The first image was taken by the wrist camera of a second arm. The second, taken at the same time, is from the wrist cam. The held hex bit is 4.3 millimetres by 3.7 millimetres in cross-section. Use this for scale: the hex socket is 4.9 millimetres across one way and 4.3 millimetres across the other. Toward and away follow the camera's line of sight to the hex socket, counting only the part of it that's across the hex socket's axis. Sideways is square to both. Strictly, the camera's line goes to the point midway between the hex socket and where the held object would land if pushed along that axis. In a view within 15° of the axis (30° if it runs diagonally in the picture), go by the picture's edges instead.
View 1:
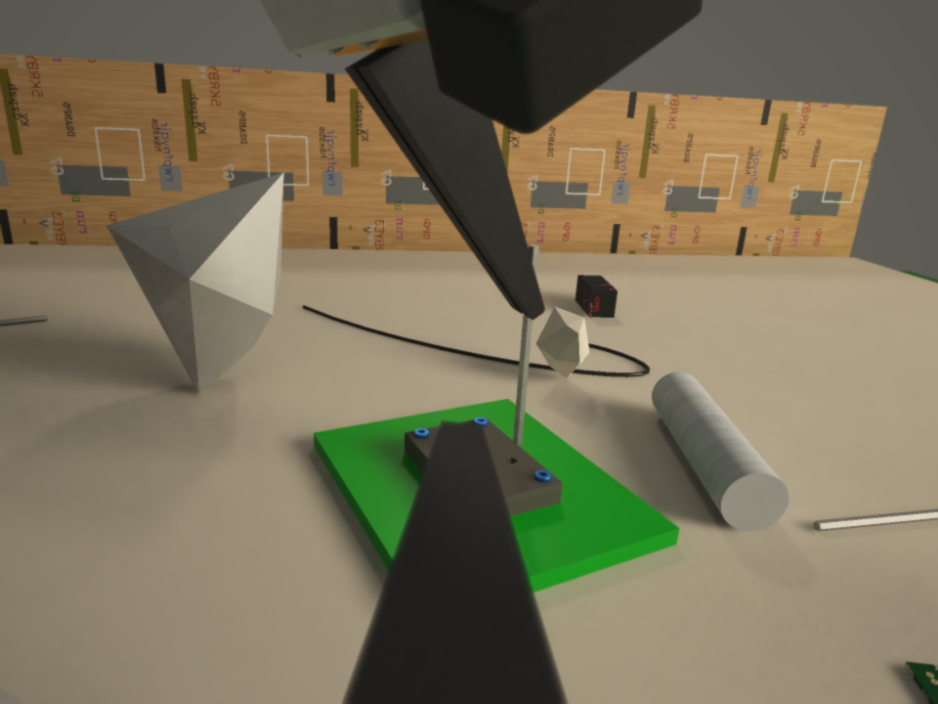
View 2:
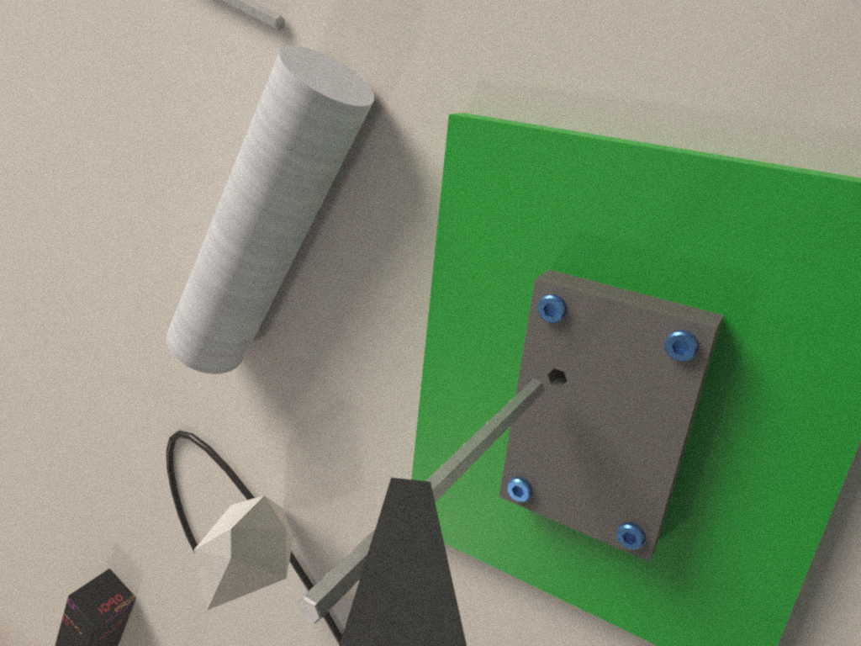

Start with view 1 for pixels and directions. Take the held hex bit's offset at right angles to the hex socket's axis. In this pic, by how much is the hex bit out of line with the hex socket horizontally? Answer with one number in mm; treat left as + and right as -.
-1.8 mm
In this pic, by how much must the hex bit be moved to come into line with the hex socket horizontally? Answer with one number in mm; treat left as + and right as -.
+1.8 mm
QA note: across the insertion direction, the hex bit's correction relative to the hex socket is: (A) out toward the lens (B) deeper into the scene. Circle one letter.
A
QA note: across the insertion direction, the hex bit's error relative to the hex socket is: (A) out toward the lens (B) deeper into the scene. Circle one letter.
B
